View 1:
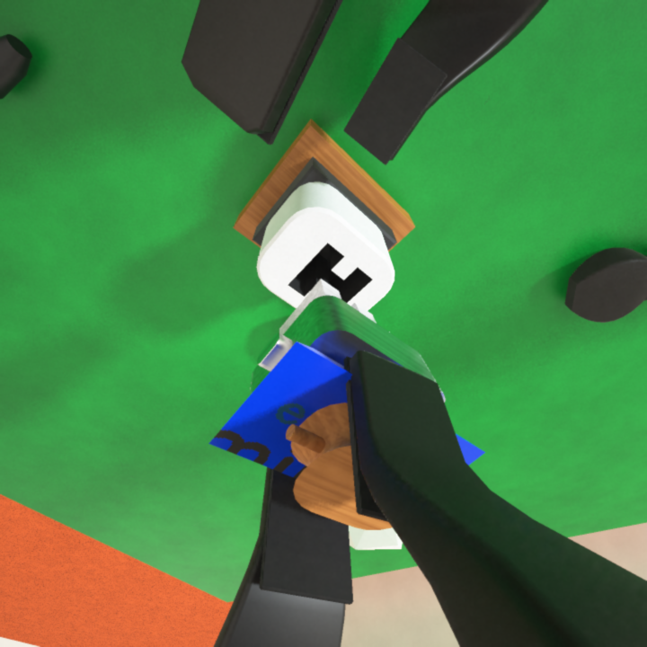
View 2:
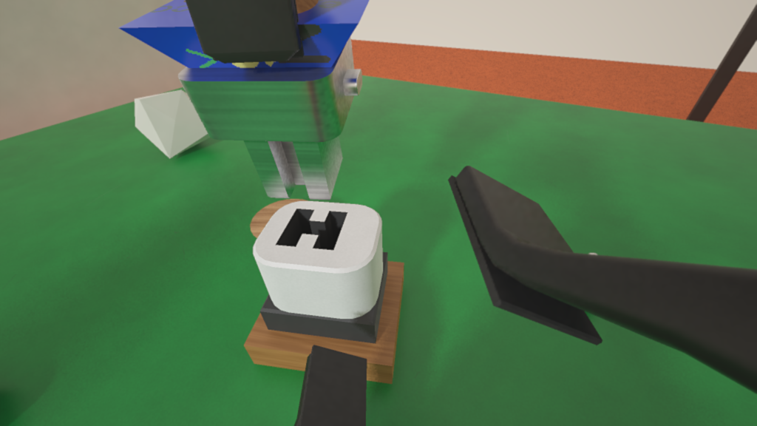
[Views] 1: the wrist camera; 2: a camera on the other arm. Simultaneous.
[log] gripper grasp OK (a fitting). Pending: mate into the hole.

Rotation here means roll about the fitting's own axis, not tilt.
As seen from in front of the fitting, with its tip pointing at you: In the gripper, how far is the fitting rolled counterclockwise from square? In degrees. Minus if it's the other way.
+10
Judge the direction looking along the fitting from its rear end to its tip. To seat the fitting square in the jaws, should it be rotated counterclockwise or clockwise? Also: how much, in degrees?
Counterclockwise, 10 degrees
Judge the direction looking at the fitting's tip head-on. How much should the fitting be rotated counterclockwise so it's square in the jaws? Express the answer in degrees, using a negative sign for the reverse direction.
-10
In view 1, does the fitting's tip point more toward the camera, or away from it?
Away
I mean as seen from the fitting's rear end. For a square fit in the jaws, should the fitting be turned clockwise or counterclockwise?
Counterclockwise
